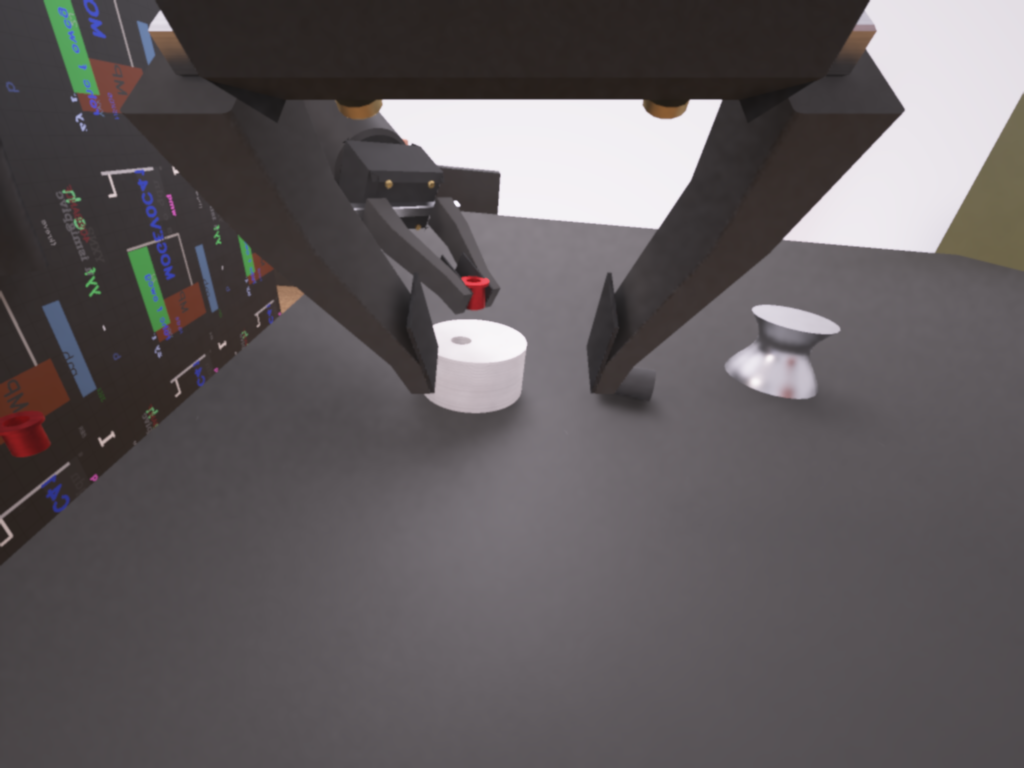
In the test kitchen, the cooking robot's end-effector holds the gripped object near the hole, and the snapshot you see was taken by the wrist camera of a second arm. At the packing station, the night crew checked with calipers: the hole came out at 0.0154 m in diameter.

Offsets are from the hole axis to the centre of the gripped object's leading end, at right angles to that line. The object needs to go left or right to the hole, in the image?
Left

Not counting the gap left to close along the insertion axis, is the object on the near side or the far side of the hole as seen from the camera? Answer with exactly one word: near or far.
near

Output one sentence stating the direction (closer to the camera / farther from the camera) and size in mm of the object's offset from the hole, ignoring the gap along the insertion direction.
The object is 8.3 mm closer to the camera.

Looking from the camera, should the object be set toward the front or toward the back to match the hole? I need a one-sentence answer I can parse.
It should be set toward the back.
